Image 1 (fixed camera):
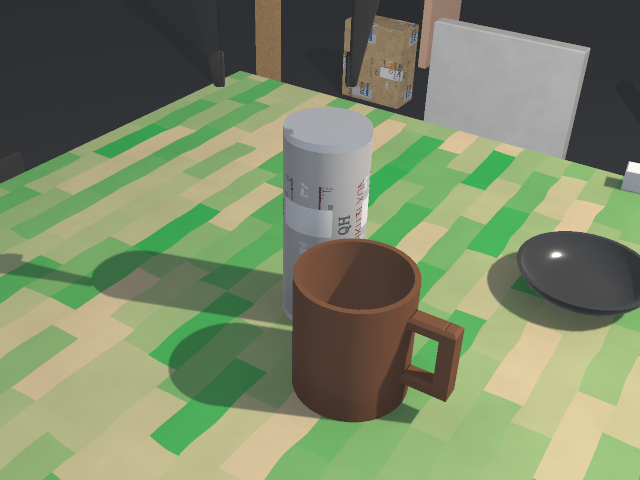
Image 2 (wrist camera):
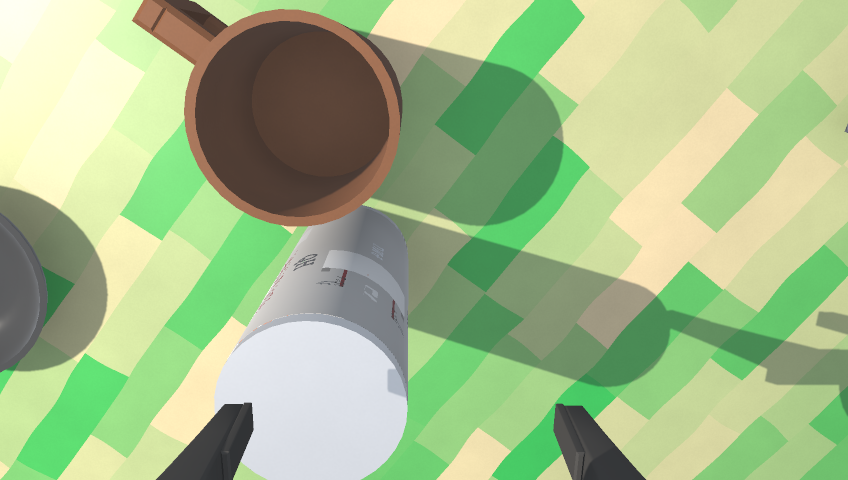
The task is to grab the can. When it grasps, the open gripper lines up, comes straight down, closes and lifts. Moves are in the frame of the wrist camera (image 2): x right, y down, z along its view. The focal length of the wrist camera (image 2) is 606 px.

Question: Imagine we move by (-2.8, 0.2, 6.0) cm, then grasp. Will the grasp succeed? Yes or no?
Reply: Yes
